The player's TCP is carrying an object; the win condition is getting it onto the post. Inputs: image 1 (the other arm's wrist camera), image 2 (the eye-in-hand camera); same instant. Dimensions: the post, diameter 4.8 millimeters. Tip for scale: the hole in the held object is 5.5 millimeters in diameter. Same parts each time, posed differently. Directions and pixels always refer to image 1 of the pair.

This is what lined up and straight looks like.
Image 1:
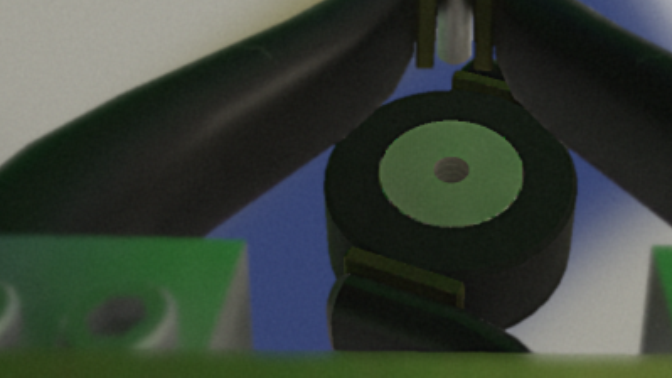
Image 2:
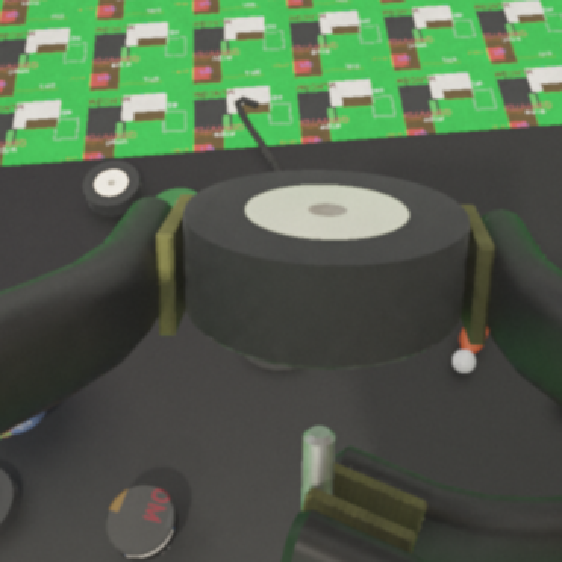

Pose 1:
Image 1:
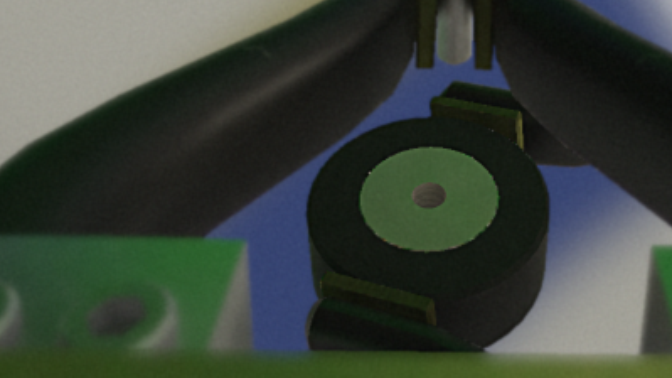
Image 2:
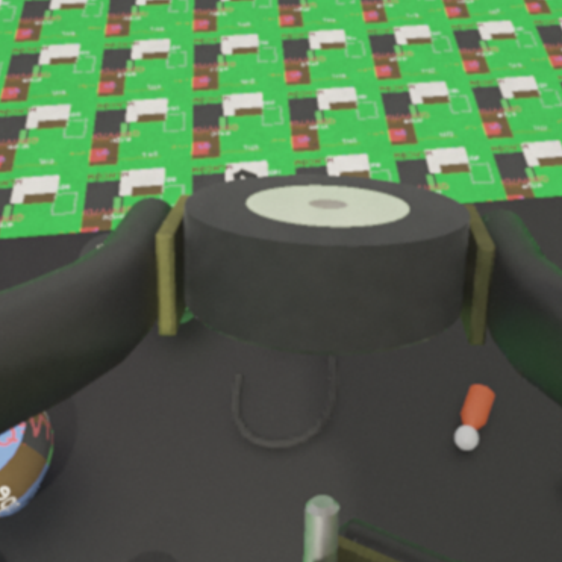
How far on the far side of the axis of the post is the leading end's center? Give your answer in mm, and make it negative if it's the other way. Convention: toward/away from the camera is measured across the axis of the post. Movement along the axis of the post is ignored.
2
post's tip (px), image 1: [454, 57]

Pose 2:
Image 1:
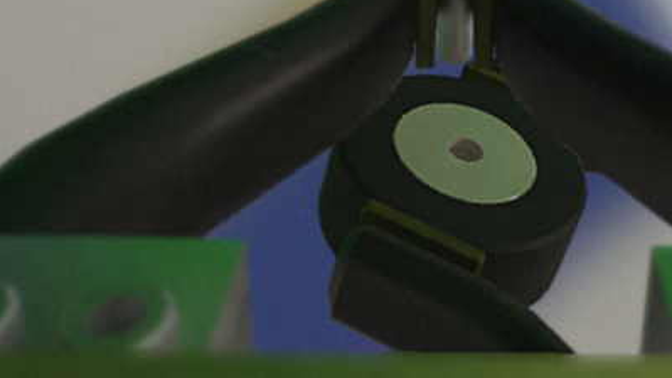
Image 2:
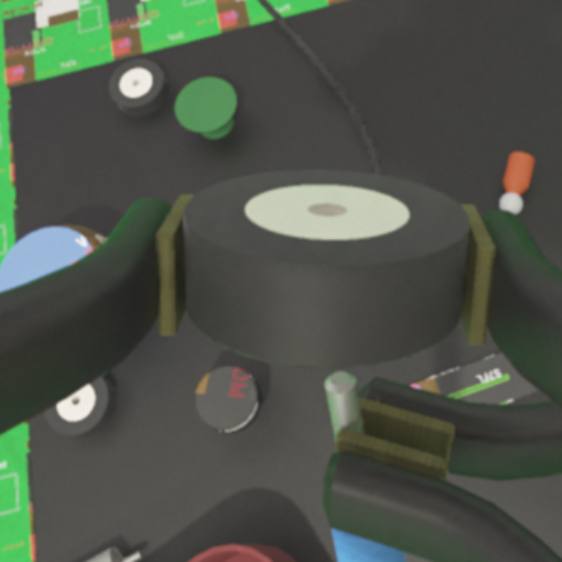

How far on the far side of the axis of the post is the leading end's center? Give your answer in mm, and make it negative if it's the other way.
-1
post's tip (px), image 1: [454, 57]

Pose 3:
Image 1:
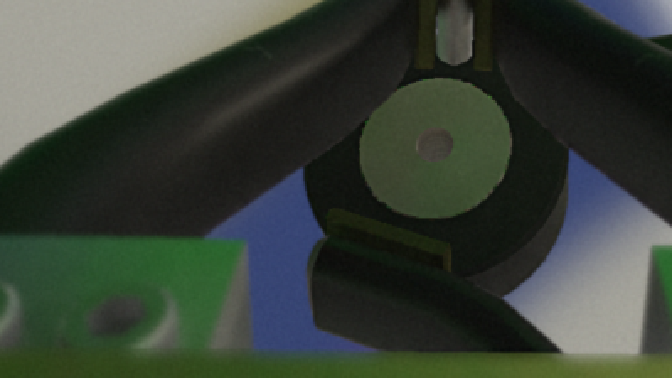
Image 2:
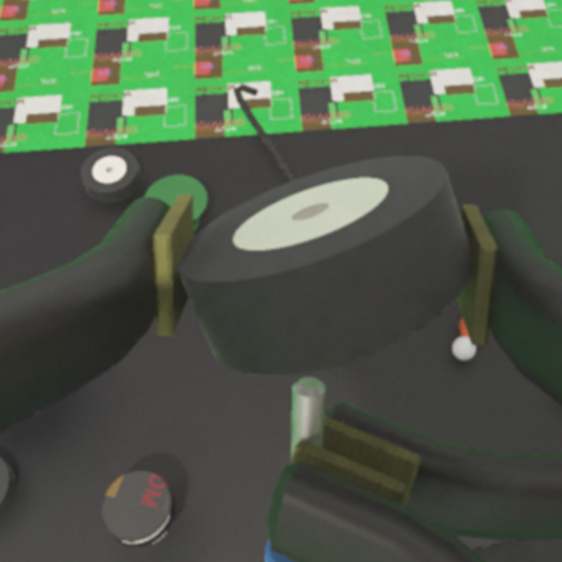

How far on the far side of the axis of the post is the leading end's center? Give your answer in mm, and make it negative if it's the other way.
-4
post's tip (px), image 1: [454, 57]

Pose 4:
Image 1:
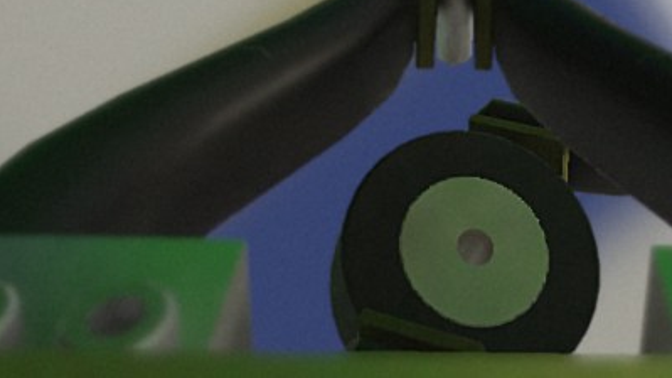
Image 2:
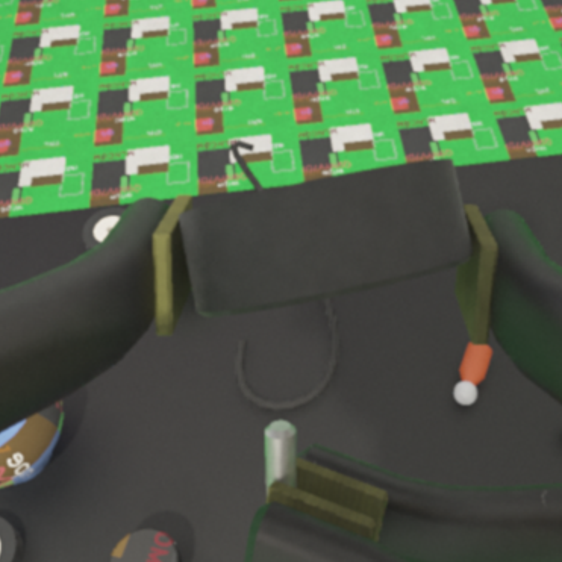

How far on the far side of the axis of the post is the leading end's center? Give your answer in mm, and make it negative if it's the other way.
-11
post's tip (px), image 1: [454, 57]

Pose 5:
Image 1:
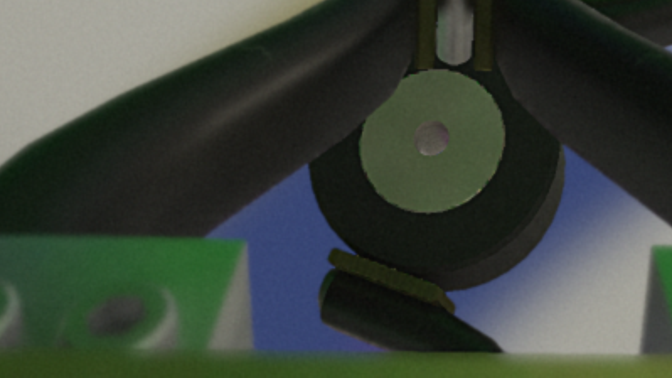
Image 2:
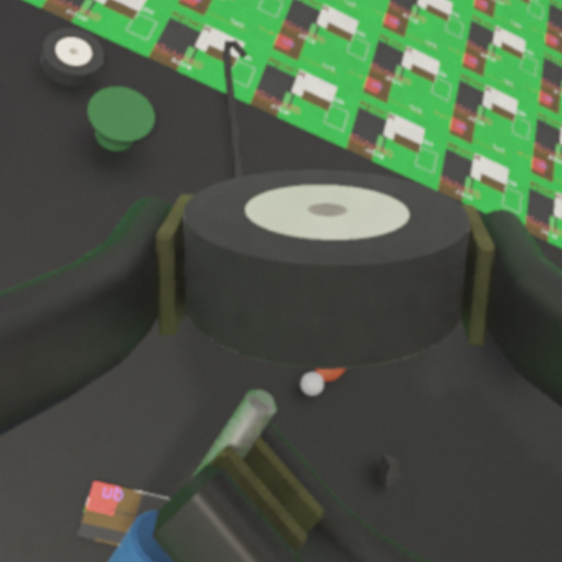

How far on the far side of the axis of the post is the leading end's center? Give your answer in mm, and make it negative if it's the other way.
1
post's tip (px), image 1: [454, 57]
